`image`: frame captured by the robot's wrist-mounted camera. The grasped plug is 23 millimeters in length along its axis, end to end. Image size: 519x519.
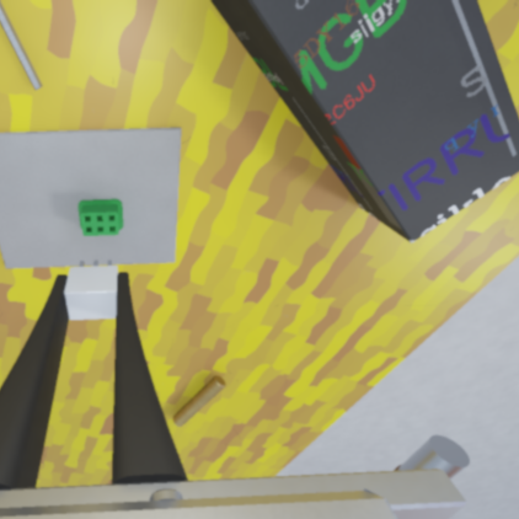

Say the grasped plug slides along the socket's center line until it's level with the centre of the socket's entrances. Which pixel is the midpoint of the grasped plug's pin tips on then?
[100, 235]

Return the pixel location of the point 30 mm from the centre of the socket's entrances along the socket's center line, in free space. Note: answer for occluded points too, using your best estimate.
[95, 260]

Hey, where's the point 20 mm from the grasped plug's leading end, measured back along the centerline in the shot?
[93, 300]

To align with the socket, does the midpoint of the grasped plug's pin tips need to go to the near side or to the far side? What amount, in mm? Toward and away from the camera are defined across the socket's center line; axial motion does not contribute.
near side, 5.1 mm

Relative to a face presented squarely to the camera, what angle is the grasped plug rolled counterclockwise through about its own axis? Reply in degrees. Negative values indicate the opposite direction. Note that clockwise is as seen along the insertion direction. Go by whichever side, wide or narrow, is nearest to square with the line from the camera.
11

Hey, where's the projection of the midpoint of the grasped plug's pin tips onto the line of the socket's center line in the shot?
[95, 255]

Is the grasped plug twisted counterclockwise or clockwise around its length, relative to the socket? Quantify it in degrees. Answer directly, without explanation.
0 degrees

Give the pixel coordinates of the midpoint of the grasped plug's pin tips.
[96, 267]

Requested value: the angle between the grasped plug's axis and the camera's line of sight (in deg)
32 degrees

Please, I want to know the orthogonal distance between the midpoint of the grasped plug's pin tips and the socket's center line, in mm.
5.2 mm

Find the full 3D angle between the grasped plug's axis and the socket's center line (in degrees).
0 degrees
